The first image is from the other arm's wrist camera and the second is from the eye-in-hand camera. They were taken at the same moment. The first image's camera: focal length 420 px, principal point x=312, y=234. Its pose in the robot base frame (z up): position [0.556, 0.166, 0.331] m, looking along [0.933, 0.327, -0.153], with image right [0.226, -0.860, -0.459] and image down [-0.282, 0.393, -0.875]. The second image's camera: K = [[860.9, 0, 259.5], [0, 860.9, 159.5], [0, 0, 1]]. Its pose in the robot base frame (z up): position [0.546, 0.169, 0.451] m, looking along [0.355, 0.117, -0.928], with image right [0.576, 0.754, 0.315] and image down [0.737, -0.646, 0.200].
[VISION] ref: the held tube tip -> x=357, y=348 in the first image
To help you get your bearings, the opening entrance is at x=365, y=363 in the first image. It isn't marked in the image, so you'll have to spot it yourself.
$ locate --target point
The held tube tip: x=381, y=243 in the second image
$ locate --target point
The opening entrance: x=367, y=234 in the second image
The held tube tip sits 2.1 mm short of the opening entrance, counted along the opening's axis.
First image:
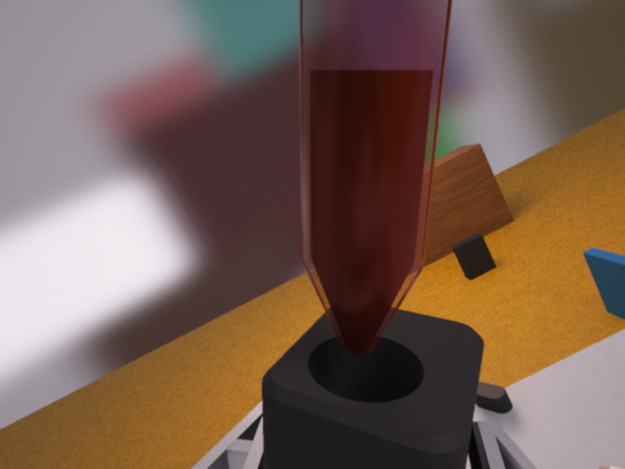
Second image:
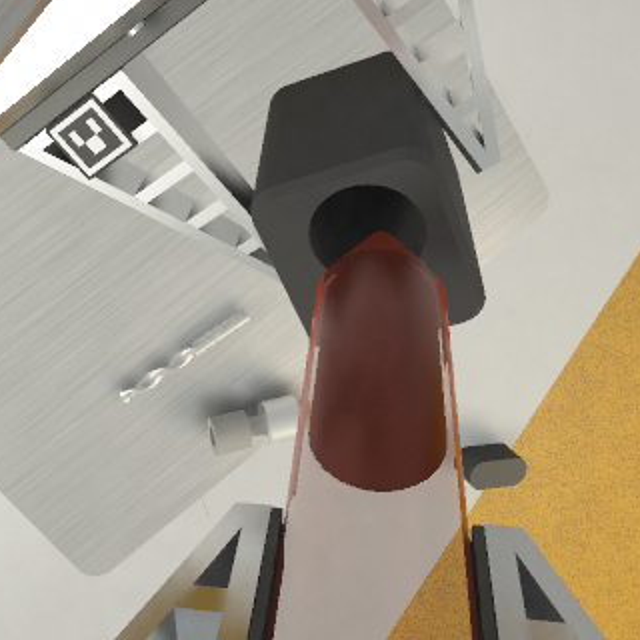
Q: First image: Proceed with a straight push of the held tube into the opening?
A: No. Swing the held tube's back end 5° away from the camera, pivoting on its tip. Move the held tube 1.9 mm right and 2.6 mm toward the camera. Then slide it straight in.
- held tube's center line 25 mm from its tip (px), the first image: x=362, y=249
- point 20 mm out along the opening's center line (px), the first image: x=369, y=282
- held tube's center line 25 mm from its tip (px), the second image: x=380, y=310
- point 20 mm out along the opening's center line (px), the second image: x=369, y=290
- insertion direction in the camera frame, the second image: [0.09, -0.49, 0.87]
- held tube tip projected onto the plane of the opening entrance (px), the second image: x=381, y=238
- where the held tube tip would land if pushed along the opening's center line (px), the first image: x=357, y=356
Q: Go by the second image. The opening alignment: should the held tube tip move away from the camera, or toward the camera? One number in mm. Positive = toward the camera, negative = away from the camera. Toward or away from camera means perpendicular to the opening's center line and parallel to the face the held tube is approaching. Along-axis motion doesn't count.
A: 1.1
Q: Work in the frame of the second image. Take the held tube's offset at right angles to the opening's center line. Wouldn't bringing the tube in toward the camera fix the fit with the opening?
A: Yes
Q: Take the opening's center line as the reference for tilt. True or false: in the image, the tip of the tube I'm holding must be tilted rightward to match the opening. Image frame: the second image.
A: False
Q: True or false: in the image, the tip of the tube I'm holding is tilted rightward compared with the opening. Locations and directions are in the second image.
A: True
